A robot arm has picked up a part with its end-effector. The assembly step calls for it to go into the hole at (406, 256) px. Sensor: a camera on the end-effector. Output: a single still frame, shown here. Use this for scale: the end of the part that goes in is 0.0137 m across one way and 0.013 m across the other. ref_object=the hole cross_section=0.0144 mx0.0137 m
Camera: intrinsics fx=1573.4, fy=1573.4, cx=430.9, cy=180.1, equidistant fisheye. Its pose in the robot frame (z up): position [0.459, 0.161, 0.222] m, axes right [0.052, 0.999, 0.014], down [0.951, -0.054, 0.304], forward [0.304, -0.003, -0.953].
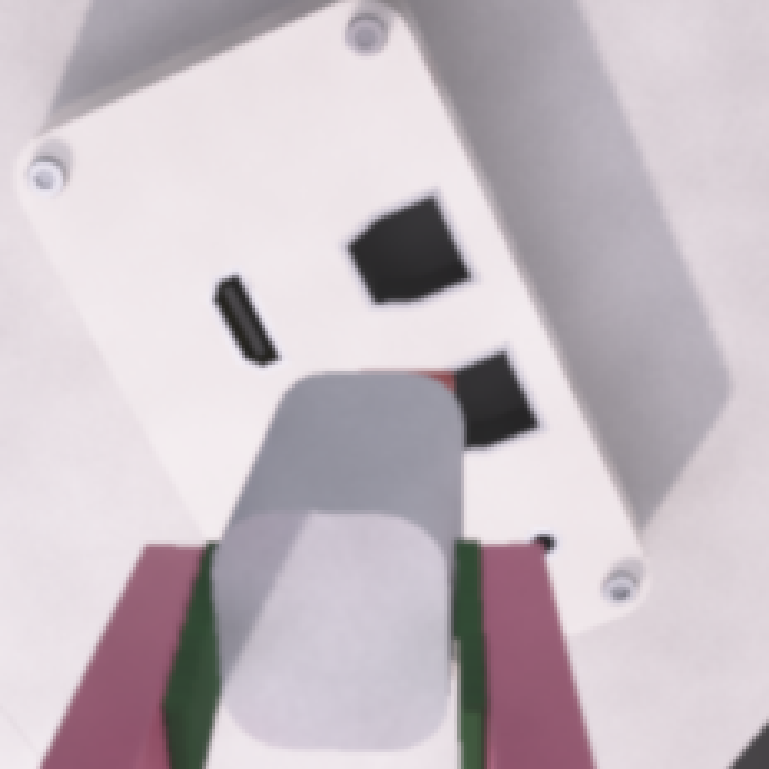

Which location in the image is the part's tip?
(379, 435)

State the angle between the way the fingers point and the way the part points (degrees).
4.7°

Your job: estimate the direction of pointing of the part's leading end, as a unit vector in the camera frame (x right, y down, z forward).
[0.05, -0.20, 0.98]

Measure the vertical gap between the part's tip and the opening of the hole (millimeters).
76.2 mm

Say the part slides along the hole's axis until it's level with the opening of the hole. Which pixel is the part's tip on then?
(389, 182)

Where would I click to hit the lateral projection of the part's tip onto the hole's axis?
(405, 535)

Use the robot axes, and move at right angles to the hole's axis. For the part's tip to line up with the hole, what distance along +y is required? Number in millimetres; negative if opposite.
1.7

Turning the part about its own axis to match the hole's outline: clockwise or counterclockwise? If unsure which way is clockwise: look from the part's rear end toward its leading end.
Counterclockwise

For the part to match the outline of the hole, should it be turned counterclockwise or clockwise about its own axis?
Counterclockwise

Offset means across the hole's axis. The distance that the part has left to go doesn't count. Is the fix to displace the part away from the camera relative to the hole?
Yes

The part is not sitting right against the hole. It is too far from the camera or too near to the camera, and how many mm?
Too near to the camera, by 10.7 mm.

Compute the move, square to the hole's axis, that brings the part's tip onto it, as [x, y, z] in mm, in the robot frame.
[10.9, 1.7, 0.0]

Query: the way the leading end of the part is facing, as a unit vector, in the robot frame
[0.11, 0.06, -0.99]

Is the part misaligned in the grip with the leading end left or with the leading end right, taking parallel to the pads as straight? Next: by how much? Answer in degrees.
Right, 2.8°

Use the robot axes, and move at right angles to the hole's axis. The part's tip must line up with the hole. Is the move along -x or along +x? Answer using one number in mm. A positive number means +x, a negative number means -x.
10.9

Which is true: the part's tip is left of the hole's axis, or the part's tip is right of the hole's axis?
Left

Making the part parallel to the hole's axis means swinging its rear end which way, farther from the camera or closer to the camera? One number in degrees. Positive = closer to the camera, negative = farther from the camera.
-5.8

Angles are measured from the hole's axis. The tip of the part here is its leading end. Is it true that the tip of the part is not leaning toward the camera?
Yes

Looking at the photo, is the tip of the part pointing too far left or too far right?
It's pointing too far right.

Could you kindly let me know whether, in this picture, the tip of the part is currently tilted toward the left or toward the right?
The tip is tilted toward the right.
